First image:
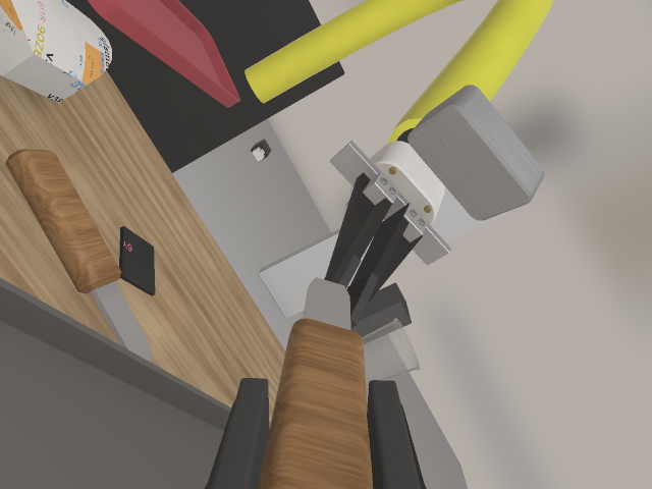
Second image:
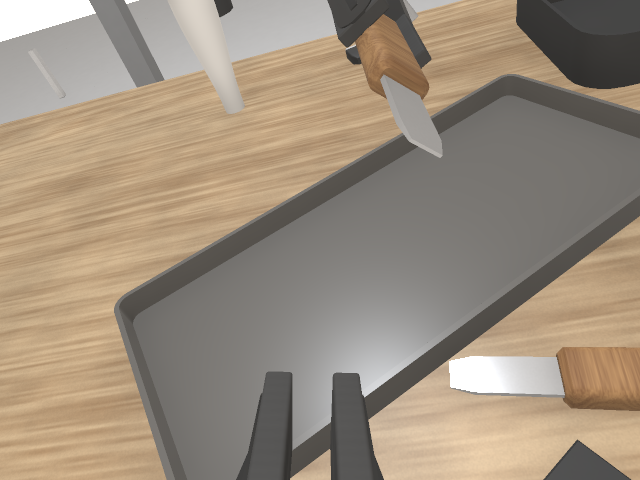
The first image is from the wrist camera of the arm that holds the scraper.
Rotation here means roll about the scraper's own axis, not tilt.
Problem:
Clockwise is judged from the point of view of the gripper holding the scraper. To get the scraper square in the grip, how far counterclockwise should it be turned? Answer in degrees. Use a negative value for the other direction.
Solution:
15.7
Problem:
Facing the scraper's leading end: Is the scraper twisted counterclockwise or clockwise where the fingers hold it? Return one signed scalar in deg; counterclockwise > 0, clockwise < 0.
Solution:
15.7
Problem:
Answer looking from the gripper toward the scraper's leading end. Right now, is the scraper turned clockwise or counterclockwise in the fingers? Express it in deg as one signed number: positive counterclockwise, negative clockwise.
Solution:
-15.7
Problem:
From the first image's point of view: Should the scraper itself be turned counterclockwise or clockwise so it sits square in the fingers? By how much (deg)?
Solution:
15.7° counterclockwise
